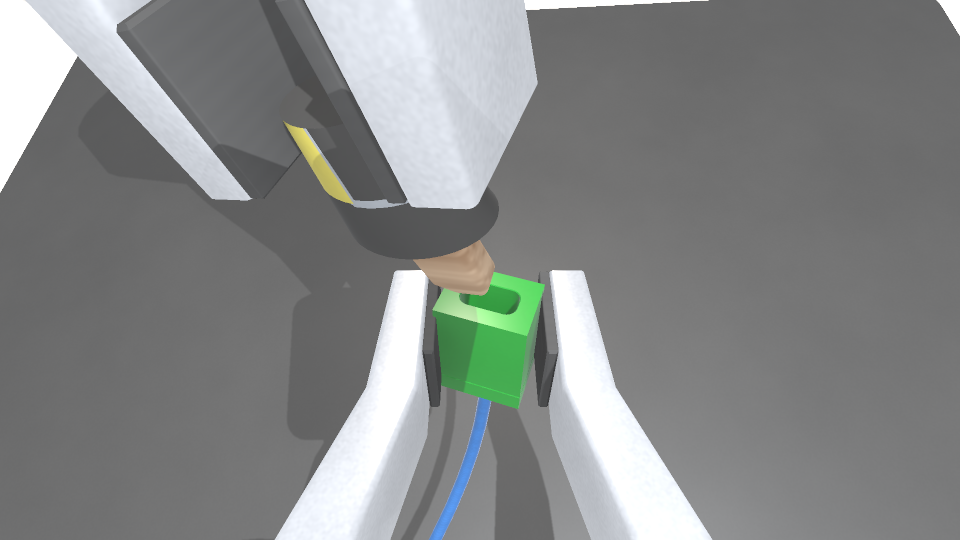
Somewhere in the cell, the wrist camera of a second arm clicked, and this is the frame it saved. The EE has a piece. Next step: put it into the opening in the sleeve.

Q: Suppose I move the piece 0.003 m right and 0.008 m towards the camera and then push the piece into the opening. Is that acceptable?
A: No. That move goes the wrong way. Swing the piece's back end 20° right and 12° away from the camera, pivoting on its tip. Shift the piece 0.003 m right and 0.008 m away from the camera. Then slide it straight in.
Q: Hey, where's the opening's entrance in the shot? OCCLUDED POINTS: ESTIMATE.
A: (490,297)
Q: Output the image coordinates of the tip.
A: (471,284)
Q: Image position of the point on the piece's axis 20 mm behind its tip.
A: (423,218)
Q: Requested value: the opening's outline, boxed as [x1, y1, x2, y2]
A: [459, 280, 520, 314]
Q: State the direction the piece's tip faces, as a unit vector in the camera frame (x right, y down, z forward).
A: [0.34, 0.50, 0.79]
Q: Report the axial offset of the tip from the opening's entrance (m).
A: 0.013 m
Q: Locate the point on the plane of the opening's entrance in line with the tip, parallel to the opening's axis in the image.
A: (471,329)
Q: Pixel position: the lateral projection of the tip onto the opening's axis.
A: (491,252)
